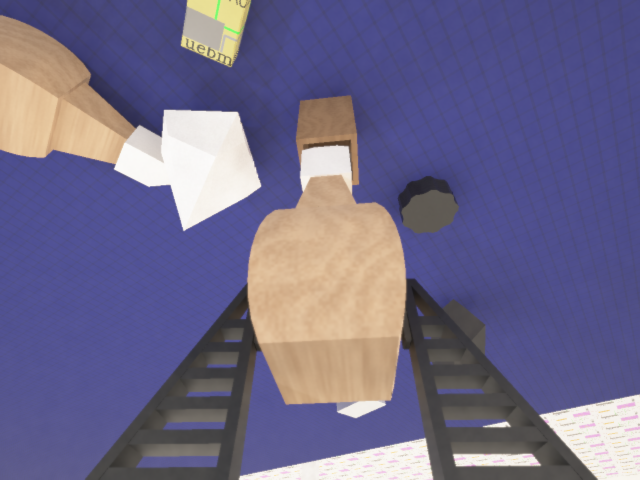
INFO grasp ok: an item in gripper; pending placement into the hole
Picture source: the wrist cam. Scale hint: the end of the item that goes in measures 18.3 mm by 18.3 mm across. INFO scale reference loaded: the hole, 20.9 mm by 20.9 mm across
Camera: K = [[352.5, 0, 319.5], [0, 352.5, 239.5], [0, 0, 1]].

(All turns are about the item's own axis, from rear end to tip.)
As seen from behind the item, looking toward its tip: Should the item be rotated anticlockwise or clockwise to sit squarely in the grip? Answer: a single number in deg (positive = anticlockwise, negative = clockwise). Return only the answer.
-3
